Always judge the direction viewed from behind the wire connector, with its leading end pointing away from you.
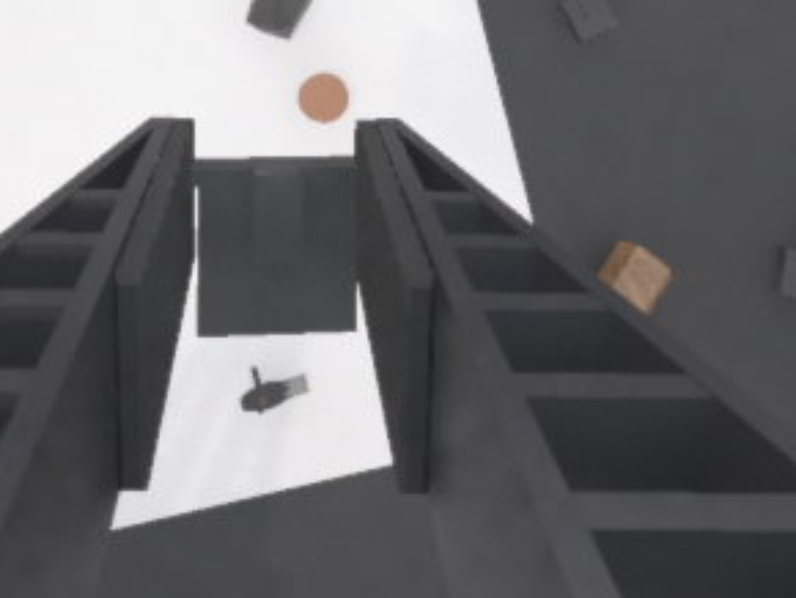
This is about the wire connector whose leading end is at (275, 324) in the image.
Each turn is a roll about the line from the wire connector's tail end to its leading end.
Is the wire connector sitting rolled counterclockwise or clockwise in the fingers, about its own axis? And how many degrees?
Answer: counterclockwise, 4°
